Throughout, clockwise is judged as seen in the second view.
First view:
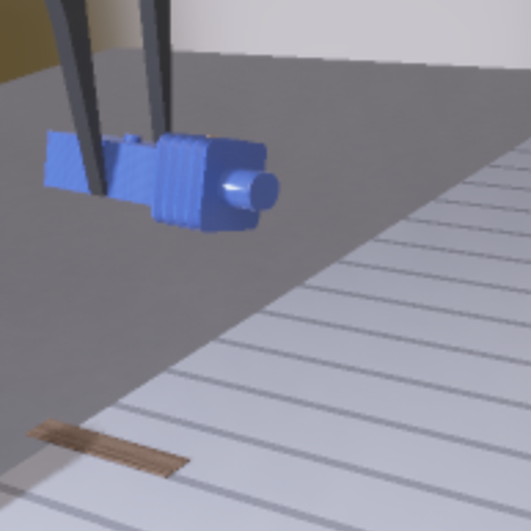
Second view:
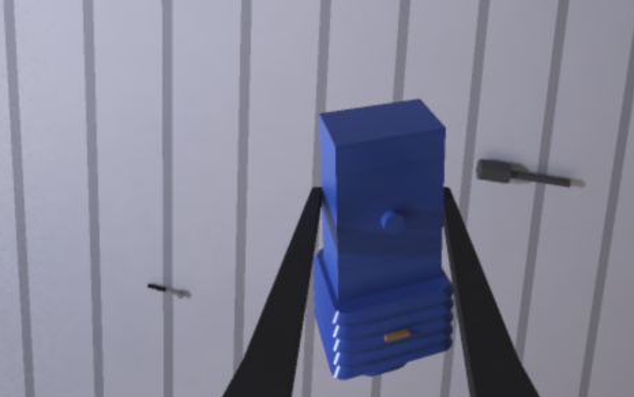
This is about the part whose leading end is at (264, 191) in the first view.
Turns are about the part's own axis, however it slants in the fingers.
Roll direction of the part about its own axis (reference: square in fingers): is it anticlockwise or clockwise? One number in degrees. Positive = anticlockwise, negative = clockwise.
18
